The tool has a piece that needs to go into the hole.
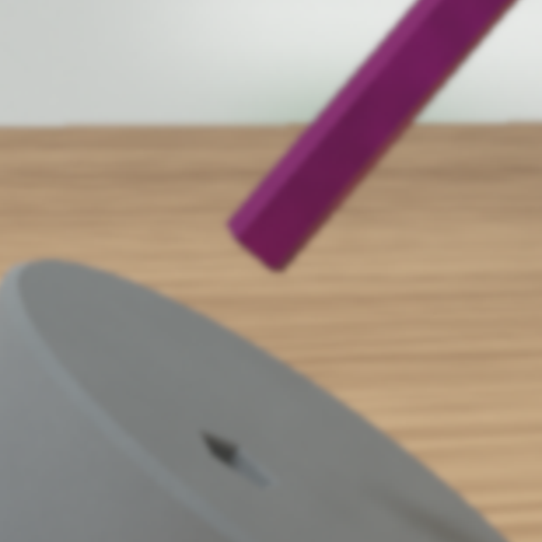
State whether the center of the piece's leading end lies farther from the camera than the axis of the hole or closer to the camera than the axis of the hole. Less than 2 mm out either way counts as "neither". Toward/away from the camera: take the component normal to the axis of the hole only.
farther

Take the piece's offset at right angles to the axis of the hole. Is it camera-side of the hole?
No.

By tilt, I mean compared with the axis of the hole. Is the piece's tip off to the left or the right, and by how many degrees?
The left, 6.2°

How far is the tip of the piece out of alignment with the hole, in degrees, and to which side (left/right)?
6.2 degrees, left

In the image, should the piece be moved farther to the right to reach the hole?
Yes

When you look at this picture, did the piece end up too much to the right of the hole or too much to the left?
left

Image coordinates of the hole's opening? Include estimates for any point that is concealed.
[238, 460]

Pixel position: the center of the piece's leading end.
[253, 250]

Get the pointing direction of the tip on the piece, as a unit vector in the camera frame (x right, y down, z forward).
[-0.64, 0.71, 0.29]

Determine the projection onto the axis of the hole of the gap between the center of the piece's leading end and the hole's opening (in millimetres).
20.2 mm

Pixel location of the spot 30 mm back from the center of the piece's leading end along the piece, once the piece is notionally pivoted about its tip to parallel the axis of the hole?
[400, 36]

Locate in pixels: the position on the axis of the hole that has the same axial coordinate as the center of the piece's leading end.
[336, 323]

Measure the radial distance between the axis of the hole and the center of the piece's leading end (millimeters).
15.3 mm
